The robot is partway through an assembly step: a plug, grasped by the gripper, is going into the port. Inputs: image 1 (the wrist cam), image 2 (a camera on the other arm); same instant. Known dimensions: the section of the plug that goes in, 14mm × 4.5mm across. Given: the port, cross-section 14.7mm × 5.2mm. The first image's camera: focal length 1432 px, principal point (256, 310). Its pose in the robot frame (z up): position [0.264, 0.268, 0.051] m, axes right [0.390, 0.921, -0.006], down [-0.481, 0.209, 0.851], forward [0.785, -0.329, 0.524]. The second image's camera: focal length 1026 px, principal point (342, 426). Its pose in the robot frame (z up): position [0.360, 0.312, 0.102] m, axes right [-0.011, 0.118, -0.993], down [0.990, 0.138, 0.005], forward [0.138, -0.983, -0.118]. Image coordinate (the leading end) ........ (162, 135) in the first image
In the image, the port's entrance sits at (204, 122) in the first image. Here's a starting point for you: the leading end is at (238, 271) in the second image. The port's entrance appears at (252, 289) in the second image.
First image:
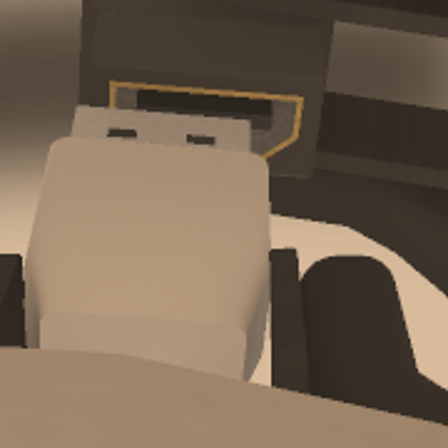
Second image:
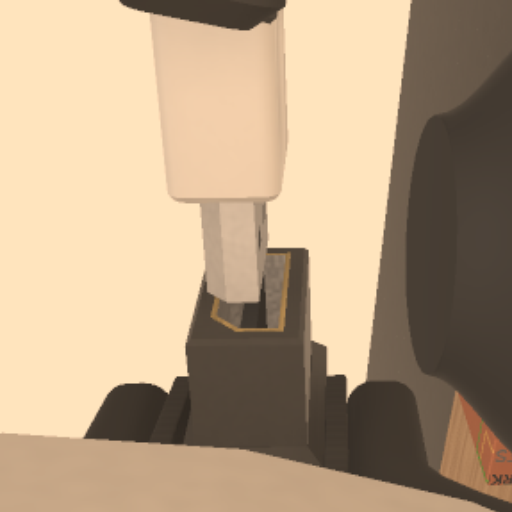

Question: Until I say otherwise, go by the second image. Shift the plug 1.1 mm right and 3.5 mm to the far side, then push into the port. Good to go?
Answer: No. That move goes the wrong way. Move the plug 1.1 mm right and 3.5 mm to the near side. Then push it straight in.
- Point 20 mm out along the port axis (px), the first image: (202, 257)
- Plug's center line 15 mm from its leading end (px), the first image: (153, 234)
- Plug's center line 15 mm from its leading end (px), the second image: (227, 98)
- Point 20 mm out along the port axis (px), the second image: (237, 47)
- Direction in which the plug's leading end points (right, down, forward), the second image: [0.01, 0.85, 0.53]
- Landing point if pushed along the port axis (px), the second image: (238, 273)
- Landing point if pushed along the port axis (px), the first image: (162, 134)
